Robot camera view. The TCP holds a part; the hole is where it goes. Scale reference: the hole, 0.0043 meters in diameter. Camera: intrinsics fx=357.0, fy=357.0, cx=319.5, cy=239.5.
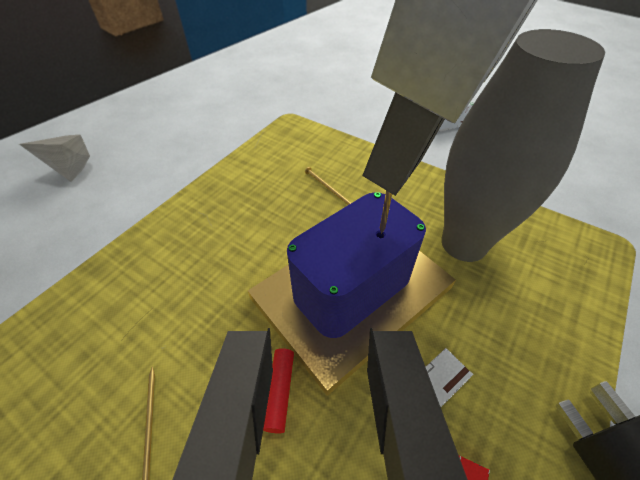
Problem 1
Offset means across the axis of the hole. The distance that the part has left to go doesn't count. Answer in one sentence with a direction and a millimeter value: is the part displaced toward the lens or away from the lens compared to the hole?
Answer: It is displaced 2.5 mm toward the lens.
